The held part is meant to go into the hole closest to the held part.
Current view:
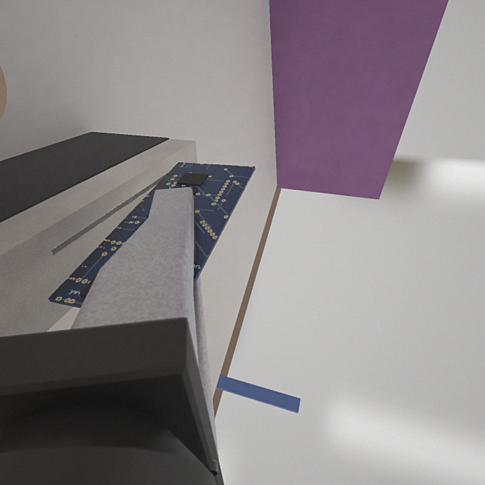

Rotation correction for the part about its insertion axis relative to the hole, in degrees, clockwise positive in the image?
+8
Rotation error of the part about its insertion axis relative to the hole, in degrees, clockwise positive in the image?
-8
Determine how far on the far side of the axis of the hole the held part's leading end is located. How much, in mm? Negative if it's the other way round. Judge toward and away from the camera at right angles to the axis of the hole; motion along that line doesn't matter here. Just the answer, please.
-12.5
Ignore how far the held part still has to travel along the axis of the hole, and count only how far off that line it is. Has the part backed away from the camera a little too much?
No
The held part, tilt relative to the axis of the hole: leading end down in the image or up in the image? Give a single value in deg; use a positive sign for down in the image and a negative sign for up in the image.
2
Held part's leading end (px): (130, 213)
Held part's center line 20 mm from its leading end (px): (173, 218)
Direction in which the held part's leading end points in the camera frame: [-0.96, -0.12, 0.27]
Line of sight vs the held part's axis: 55°
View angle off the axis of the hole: 55°
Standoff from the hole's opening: 7.9 mm
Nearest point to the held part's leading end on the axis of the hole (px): (149, 199)
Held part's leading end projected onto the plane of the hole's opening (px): (114, 211)
